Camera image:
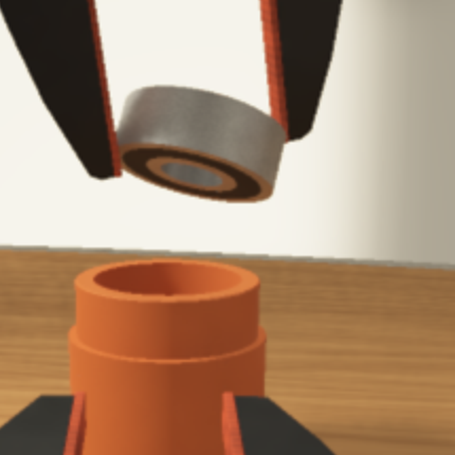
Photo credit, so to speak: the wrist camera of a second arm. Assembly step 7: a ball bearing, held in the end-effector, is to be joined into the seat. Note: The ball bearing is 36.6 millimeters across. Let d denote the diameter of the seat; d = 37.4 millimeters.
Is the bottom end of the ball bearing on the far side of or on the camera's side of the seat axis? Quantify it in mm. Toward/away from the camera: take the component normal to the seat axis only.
Hard to tell from this view: somewhere between 33.0 mm to the camera's side and 22.0 mm to the camera's side. I'd look again from closer, or from another side.

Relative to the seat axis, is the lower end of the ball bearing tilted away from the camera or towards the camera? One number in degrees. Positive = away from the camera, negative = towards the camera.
-23

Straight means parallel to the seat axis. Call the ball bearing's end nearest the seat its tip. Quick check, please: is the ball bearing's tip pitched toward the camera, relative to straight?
Yes

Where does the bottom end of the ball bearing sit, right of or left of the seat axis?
right

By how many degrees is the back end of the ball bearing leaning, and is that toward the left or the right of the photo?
13°, toward the right.

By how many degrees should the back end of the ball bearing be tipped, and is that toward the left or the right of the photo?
13°, toward the left.

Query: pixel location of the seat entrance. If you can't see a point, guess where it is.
(167, 277)

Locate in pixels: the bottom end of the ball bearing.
(191, 174)

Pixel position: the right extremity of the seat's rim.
(241, 278)

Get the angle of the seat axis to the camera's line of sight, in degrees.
77°

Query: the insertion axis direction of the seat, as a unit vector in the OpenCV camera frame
[-0.01, 0.96, 0.29]

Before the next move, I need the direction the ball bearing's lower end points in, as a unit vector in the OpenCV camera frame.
[-0.23, 0.97, -0.10]

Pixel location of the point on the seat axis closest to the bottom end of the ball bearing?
(168, 162)

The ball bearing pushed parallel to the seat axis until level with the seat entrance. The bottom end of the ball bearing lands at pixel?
(190, 304)

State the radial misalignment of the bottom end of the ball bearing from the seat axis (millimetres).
27.1 mm
